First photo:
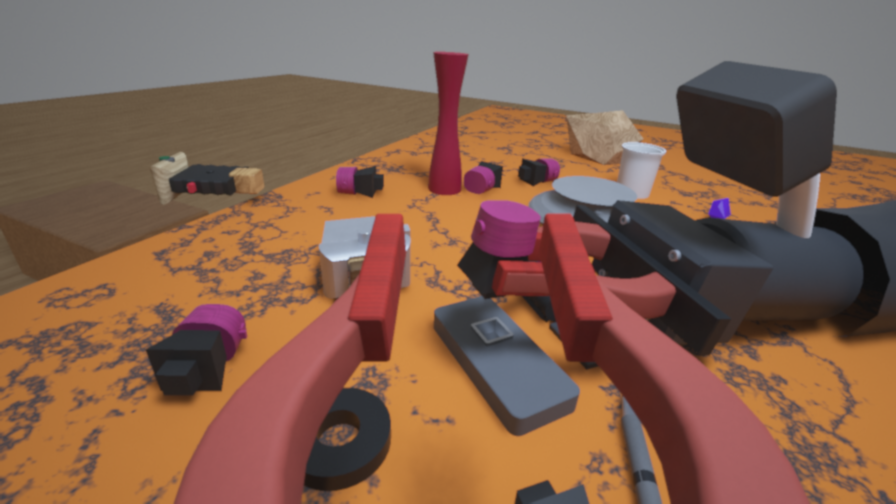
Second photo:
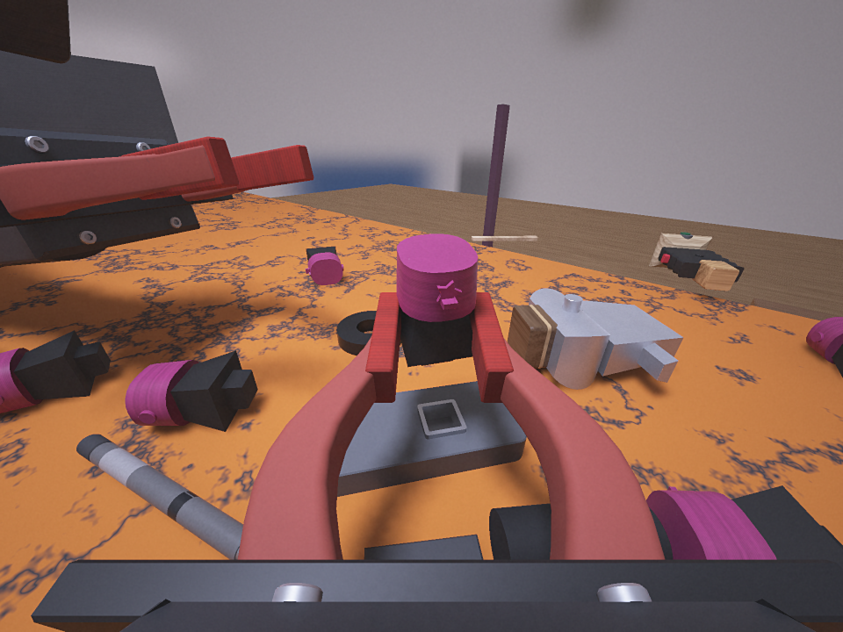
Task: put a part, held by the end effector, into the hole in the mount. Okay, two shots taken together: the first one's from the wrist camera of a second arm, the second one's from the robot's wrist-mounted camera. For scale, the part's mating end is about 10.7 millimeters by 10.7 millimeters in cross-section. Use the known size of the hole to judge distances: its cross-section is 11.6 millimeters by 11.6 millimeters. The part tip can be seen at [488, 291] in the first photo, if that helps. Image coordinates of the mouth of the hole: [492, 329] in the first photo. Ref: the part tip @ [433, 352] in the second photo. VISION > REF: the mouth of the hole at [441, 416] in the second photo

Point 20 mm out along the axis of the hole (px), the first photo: [496, 292]
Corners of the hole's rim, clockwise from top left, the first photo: [474, 325], [496, 319], [509, 333], [487, 340]
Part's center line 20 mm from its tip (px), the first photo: [500, 249]
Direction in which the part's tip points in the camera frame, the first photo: [-0.19, 0.88, 0.44]
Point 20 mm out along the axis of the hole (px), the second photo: [443, 371]
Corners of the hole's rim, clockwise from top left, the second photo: [421, 406], [451, 402], [462, 426], [429, 431]
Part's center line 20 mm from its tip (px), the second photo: [434, 303]
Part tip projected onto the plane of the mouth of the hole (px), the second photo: [431, 405]
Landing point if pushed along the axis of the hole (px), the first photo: [483, 335]

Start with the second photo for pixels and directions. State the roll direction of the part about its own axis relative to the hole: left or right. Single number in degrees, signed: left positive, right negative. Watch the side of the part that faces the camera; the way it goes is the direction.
0

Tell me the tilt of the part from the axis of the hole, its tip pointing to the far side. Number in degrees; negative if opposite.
+8

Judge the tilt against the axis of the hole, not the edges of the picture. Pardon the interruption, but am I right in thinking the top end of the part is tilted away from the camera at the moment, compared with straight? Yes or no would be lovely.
No

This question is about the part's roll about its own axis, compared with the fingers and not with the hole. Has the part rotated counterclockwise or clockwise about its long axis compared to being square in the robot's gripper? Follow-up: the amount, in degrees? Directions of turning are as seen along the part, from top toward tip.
12° counterclockwise

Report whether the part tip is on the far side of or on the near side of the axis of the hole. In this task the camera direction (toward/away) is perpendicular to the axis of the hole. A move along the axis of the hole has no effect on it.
Far side

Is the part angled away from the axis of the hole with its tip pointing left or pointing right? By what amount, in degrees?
0°
